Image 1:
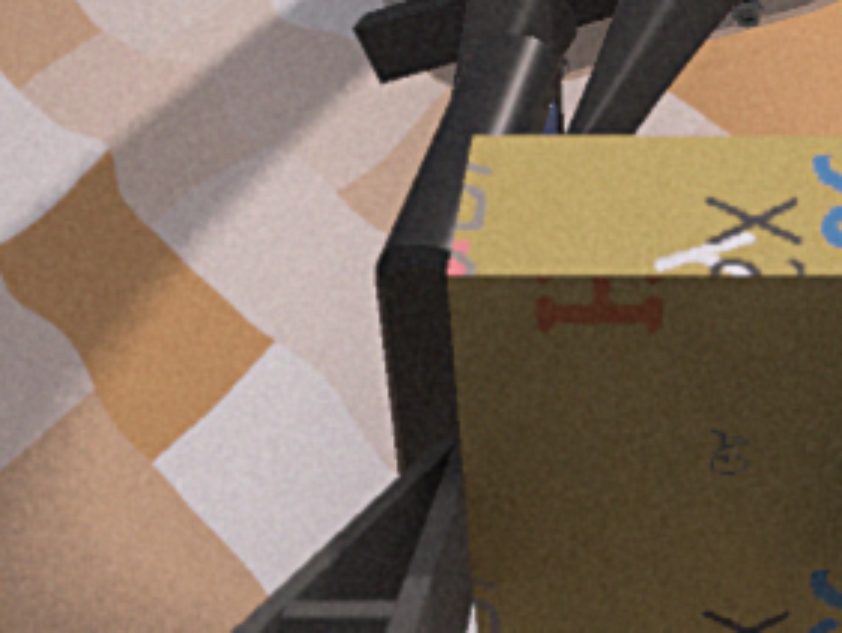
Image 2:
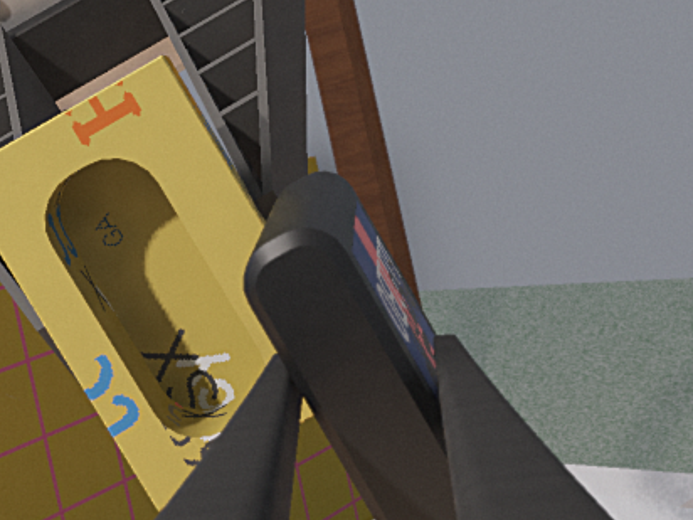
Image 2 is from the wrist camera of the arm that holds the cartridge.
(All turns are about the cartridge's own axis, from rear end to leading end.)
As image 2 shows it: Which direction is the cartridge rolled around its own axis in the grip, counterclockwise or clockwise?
Counterclockwise

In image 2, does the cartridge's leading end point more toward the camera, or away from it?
Away

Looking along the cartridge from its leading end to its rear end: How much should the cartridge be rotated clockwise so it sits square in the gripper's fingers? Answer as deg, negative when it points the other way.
-23

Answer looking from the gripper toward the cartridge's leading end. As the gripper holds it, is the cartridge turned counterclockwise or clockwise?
Counterclockwise
